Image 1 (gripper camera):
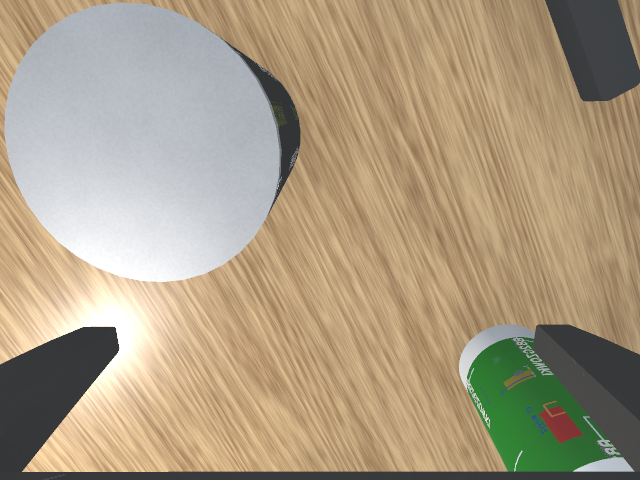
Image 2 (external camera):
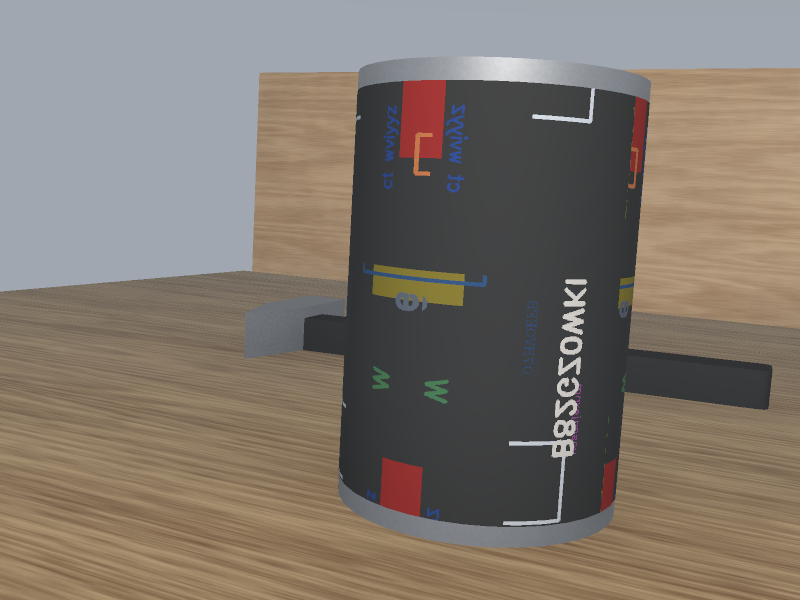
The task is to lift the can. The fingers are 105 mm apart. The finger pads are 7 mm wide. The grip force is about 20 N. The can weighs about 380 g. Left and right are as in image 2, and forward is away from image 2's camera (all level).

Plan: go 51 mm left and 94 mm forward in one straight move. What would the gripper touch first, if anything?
Nothing
